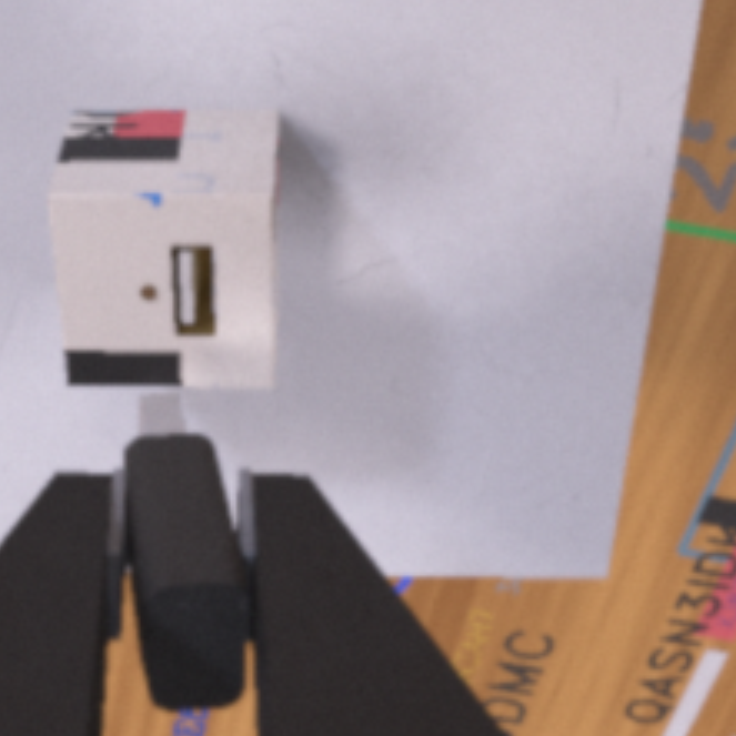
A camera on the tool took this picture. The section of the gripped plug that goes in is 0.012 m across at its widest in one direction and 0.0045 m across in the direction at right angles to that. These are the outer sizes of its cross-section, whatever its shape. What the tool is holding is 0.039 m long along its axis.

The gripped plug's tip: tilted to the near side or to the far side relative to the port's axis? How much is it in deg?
7.1° to the far side
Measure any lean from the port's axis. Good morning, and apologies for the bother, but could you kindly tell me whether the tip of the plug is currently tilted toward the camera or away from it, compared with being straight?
Away
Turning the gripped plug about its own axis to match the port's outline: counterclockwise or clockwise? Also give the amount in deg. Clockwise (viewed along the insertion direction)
2.9° counterclockwise
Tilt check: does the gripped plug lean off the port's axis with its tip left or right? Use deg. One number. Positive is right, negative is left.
-9.3
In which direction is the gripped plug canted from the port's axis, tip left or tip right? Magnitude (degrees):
9.3° left
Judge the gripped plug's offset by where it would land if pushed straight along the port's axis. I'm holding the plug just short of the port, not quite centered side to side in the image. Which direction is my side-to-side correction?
Rightward.
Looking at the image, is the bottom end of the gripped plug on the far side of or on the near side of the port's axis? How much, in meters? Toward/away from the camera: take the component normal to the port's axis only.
0.009 m to the far side
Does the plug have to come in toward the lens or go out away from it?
in
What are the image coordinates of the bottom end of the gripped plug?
(158, 439)
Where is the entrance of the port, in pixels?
(193, 291)
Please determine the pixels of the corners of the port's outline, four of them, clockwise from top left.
(169, 244), (213, 244), (216, 336), (174, 336)
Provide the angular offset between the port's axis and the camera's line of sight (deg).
31.0
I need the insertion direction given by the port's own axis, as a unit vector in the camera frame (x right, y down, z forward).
[0.06, -0.62, 0.78]
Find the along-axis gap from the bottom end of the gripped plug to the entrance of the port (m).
0.017
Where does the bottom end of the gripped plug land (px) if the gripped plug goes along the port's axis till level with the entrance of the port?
(169, 356)
